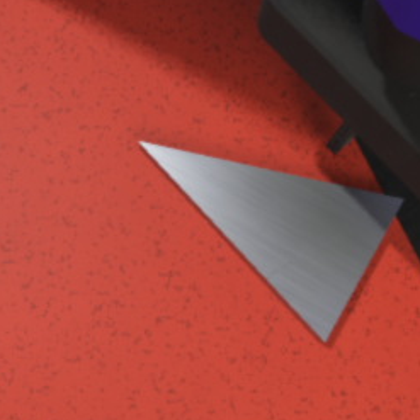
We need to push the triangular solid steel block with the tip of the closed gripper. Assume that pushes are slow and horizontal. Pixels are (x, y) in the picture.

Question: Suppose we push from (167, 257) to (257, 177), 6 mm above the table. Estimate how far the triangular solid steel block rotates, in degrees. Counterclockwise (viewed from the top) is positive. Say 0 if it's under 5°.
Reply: -33
